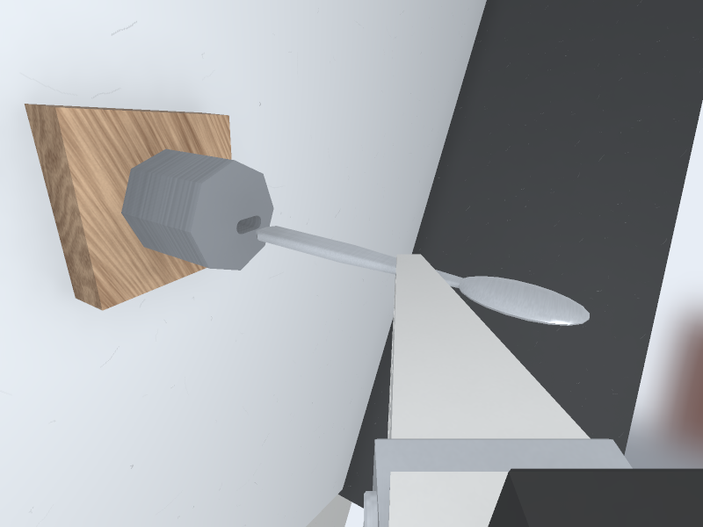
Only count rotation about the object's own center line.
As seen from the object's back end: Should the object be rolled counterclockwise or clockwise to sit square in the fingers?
Counterclockwise
